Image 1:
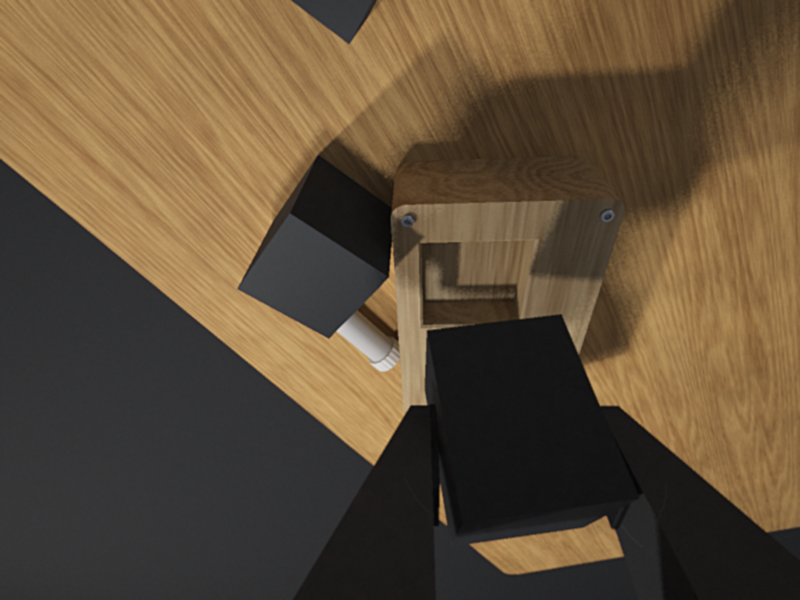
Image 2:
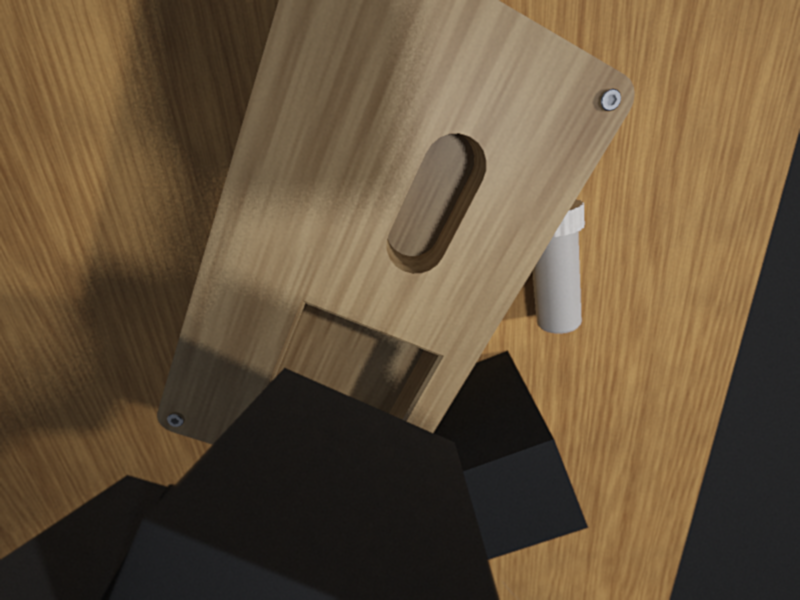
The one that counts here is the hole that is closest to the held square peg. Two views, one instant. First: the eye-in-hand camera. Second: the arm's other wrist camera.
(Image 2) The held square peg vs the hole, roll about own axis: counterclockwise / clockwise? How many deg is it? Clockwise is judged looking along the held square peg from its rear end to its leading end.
0 degrees
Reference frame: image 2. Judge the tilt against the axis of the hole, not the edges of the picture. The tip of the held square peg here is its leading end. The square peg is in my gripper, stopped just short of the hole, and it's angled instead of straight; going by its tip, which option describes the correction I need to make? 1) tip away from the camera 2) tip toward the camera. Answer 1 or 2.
2
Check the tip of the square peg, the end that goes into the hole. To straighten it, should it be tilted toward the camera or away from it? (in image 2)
Toward the camera
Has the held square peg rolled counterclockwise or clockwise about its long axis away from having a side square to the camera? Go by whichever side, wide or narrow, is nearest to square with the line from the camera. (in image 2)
Clockwise
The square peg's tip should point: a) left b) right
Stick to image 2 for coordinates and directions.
a
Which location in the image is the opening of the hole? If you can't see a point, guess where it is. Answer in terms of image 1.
[474, 287]
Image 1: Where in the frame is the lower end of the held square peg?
[485, 355]
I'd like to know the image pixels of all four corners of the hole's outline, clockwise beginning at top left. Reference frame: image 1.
[421, 244], [535, 241], [520, 325], [422, 326]
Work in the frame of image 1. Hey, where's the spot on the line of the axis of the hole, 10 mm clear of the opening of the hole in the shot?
[477, 305]
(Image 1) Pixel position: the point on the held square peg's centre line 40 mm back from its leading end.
[523, 492]
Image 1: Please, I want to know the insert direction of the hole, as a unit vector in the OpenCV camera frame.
[0.03, -0.64, 0.77]
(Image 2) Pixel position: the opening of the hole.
[346, 388]
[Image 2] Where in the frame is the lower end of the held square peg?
[333, 484]
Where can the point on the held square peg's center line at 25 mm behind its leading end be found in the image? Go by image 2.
[307, 578]
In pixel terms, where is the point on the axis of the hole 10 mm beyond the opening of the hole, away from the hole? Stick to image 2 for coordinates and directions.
[343, 410]
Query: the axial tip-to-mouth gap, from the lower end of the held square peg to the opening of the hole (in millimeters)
34 mm
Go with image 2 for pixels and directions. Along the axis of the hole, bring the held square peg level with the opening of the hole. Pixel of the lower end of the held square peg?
[347, 388]
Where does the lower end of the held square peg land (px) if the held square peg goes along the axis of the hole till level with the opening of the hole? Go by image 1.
[474, 287]
